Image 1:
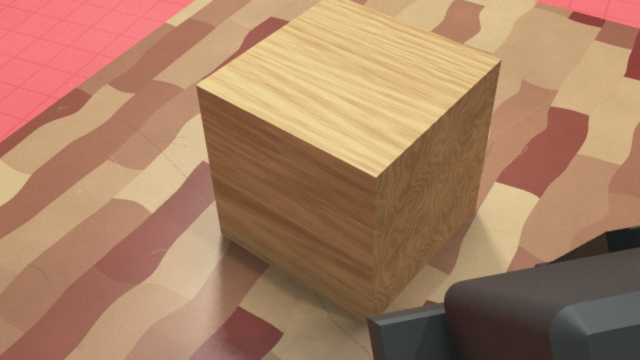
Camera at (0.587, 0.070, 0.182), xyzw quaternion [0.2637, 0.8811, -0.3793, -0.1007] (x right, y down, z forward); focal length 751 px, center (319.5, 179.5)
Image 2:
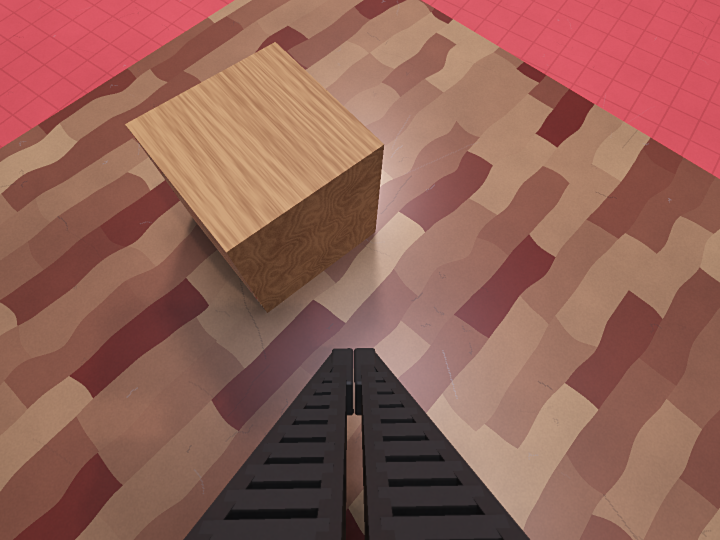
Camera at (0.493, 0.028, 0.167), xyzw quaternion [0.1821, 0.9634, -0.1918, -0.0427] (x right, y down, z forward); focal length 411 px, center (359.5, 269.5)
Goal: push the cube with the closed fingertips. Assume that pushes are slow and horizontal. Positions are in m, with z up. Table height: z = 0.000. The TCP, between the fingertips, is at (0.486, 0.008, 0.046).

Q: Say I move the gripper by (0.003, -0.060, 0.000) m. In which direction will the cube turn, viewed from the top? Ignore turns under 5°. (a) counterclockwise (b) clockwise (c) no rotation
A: c
